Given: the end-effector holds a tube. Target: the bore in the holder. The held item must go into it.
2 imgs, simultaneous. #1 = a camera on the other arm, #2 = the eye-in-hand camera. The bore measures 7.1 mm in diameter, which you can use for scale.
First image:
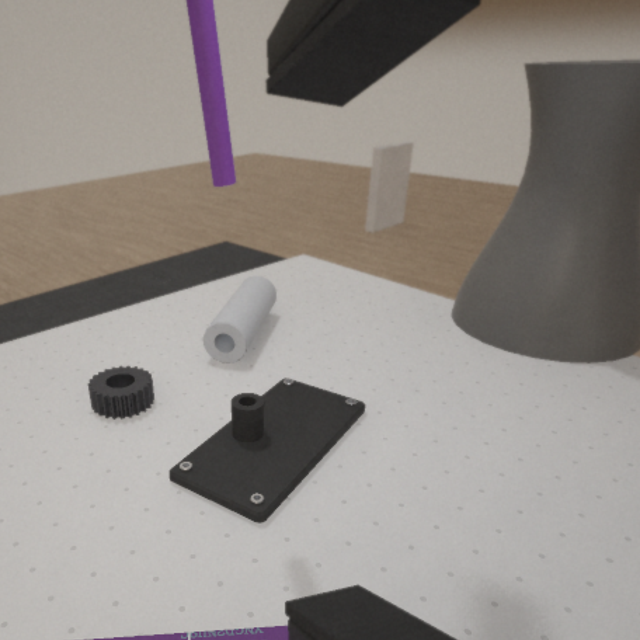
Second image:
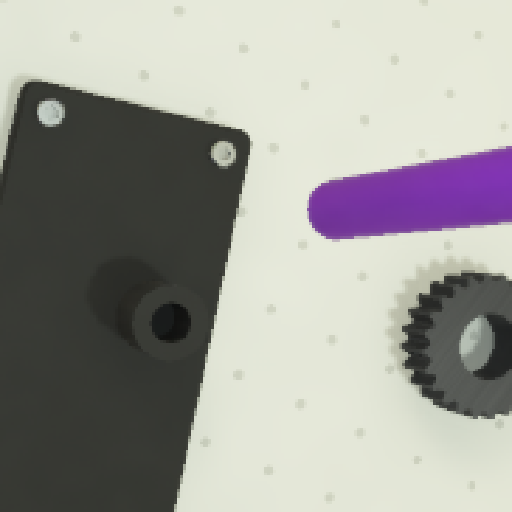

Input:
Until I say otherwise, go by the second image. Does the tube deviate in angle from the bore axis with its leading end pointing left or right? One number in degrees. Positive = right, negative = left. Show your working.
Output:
Leading end at (334, 210)
30 mm back along its center line: (472, 190)
If it were straight, that would be at (444, 210)
The difference has a component of 29.2 px right
At about 9.7 px/mm, that's 29.2 / 9.7 = 3.0 mm
Its back end leans asin(3.0 / 30) = 6° that way, so its leading end points left
Answer: -6
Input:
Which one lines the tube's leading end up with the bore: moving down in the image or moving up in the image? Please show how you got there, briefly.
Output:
Leading end at (334, 210), bore at (171, 322)
Gap along the axis ≈ 87.3 mm
Pushed straight in, it lands at (165, 210)
Its miss has a component of 112.8 px up in the image
Scale that way ≈ 5.73 px/mm
Offset = 112.8 / 5.73 = 19.7 mm
Answer: down
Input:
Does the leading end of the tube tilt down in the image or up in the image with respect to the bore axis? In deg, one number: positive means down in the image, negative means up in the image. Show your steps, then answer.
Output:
Leading end at (334, 210)
30 mm back along its center line: (472, 190)
If it were straight, that would be at (444, 210)
The difference has a component of 19.8 px up in the image
At about 10.71 px/mm, that's 19.8 / 10.71 = 1.8 mm
Its back end leans asin(1.8 / 30) = 3° that way, so its leading end points down in the image
Answer: 3
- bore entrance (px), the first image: (247, 401)
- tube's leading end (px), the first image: (224, 183)
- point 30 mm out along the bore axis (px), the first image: (247, 333)
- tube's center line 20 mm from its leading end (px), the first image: (214, 109)
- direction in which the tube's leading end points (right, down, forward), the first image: [0.14, 0.85, 0.50]
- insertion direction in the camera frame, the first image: [0.03, 0.87, 0.50]
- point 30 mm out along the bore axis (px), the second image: (215, 338)
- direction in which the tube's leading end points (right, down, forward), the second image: [-0.52, 0.06, 0.85]
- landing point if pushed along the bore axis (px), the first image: (230, 427)
